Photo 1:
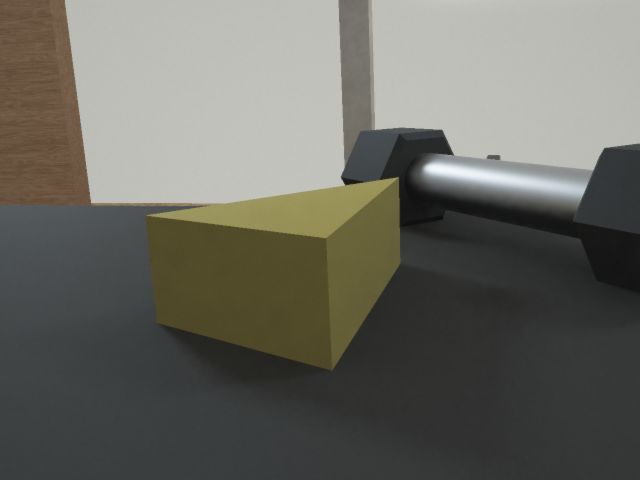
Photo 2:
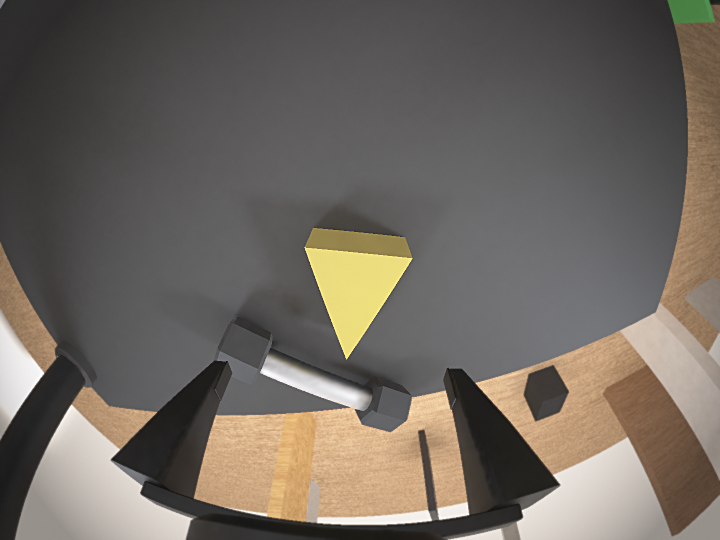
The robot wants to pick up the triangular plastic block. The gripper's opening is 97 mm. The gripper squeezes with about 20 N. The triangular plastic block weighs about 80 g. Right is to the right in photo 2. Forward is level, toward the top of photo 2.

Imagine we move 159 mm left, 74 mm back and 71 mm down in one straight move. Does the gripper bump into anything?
Yes.

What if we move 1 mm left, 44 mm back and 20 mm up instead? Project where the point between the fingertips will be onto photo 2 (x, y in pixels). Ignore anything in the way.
(335, 457)

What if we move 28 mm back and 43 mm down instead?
(342, 351)

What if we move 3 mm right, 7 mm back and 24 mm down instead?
(344, 348)

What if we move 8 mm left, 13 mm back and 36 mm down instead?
(325, 340)

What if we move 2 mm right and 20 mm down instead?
(342, 343)

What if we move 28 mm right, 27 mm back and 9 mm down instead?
(393, 394)

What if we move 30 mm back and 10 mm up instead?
(337, 428)

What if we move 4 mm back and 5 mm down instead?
(335, 372)
